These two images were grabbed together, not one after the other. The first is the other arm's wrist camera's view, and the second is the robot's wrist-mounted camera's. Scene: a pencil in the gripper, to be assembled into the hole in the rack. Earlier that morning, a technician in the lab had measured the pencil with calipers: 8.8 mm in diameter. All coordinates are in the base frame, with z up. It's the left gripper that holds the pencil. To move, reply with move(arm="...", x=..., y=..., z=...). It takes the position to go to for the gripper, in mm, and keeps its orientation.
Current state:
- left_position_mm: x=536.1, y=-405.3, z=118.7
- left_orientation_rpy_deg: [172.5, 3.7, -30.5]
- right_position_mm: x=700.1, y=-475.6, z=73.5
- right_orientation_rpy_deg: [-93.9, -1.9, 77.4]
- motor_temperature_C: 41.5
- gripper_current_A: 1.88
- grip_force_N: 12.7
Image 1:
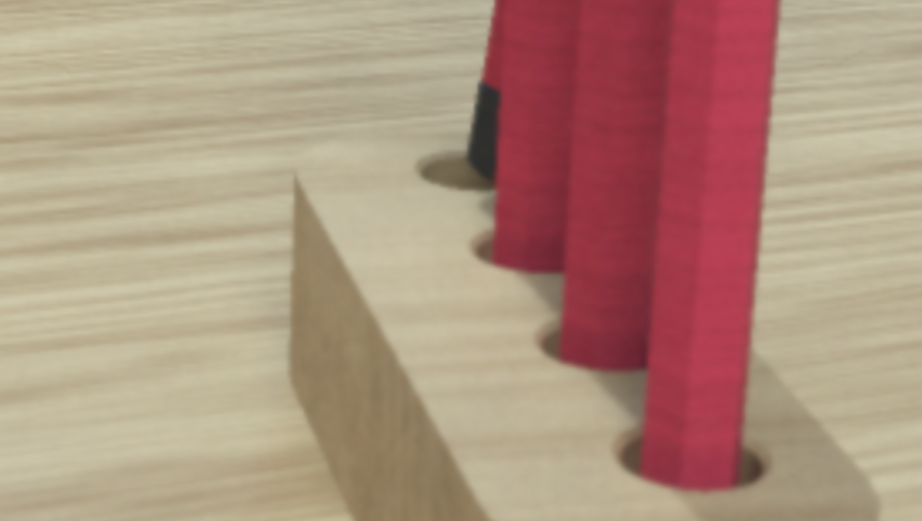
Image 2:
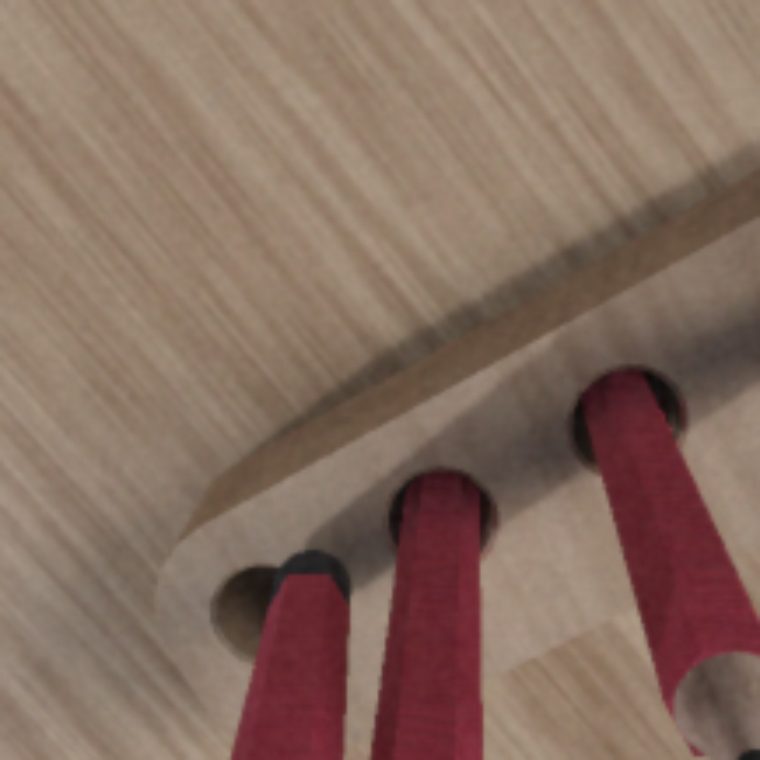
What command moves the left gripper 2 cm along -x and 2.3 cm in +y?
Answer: move(arm="left", x=516.1, y=-382.3, z=118.7)

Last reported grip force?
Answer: 12.7 N
